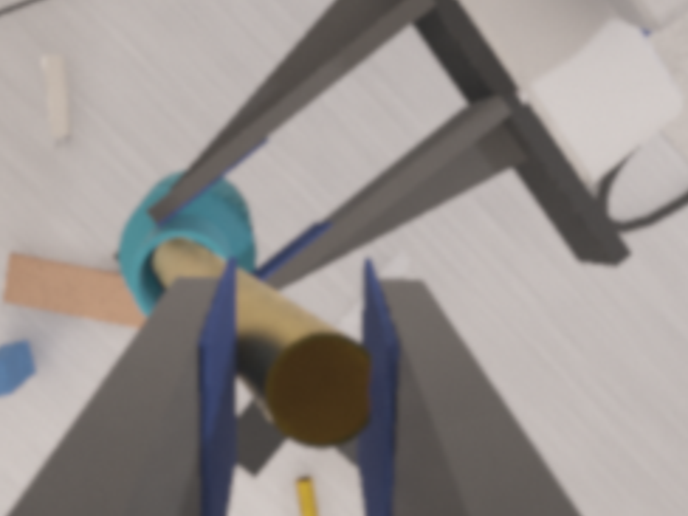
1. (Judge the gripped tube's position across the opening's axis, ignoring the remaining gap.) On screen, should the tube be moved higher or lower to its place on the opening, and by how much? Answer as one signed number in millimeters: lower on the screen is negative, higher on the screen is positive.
-7 mm

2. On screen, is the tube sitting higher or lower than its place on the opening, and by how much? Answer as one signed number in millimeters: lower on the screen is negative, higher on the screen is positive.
+7 mm

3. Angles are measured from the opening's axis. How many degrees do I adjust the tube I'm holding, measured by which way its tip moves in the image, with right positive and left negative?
8°

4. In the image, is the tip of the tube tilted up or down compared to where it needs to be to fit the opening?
down

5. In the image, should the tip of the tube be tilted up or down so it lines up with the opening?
up
